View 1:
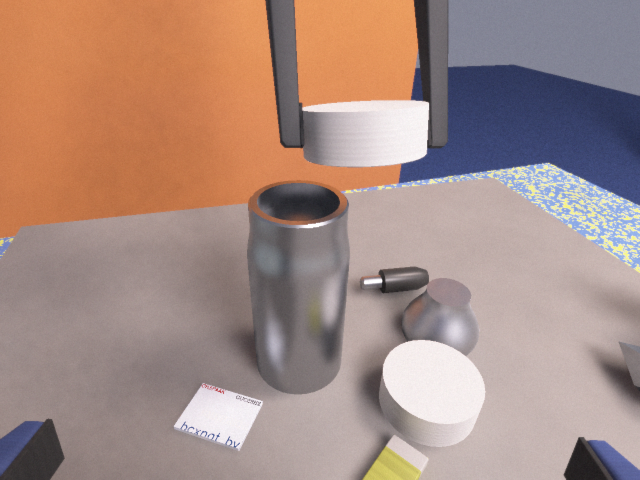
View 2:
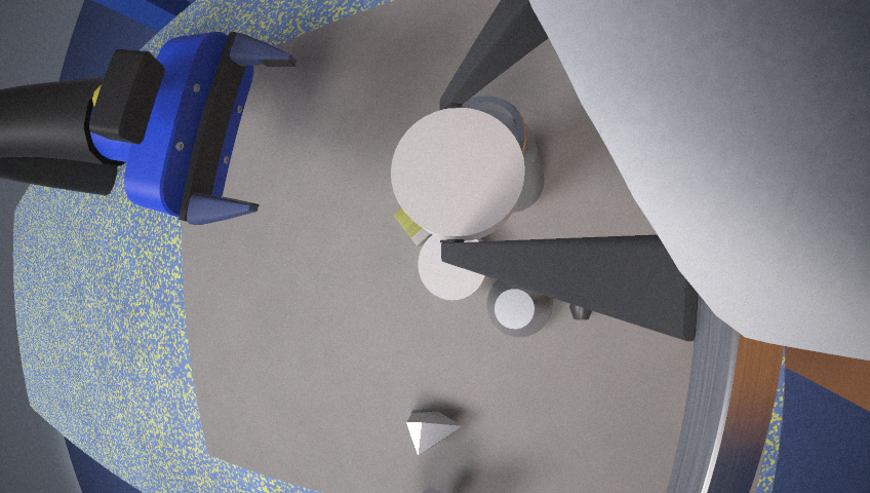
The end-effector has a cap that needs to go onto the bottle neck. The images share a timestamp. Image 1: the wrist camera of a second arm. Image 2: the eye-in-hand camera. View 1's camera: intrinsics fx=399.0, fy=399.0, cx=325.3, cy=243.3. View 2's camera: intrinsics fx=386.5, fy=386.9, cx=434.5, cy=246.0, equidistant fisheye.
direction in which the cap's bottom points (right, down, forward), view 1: [0.05, 0.92, 0.39]

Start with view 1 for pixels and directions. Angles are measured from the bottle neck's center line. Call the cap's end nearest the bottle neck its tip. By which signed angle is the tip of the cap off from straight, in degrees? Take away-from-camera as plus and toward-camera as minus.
-10°
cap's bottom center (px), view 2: (460, 181)
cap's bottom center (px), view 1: (364, 153)
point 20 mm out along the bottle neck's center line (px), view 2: (469, 120)
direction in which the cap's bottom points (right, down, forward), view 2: [0.14, 0.09, 0.99]
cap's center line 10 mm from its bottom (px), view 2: (458, 174)
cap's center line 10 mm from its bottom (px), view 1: (363, 126)
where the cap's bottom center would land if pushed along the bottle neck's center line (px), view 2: (473, 190)

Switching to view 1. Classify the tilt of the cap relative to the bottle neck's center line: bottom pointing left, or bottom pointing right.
right

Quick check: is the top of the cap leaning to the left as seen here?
Yes.

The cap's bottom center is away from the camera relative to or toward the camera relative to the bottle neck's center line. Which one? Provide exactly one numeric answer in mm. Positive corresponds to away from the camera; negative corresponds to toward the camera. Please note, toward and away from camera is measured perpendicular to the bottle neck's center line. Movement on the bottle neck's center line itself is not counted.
2

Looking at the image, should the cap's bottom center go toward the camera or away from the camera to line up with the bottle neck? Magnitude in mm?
toward, 2 mm
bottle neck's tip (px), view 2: (480, 135)
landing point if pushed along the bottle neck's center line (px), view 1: (360, 200)
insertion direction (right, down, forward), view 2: [0.33, 0.04, 0.94]
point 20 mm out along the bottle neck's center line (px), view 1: (298, 152)
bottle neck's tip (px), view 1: (298, 200)

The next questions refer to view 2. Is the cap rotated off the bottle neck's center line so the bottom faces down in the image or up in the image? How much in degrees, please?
down, 3°

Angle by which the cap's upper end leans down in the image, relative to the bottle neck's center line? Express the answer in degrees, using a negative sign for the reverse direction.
-3

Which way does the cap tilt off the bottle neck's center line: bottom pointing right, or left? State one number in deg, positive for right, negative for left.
-11

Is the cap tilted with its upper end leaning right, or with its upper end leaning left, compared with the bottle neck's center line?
right
